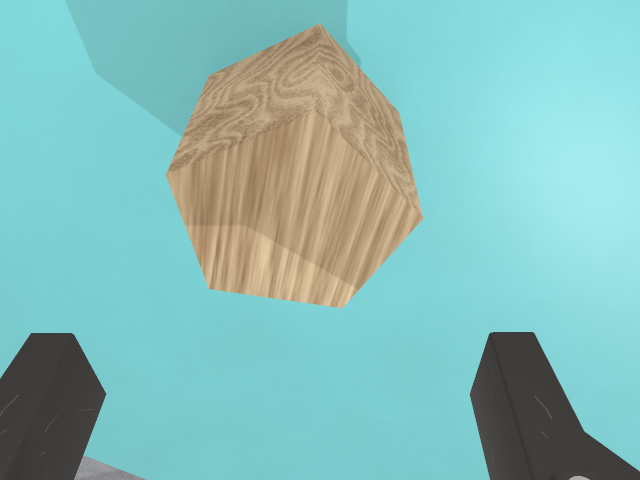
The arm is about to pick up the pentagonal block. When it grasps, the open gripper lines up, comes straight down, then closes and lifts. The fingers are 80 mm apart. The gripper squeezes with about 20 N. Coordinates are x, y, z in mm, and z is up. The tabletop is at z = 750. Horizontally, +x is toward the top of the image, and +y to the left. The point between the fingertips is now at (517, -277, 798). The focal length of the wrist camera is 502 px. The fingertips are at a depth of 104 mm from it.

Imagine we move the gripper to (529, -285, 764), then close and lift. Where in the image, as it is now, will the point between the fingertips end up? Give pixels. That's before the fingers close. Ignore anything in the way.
(324, 218)

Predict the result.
It's held firmly, and lifts cleanly.
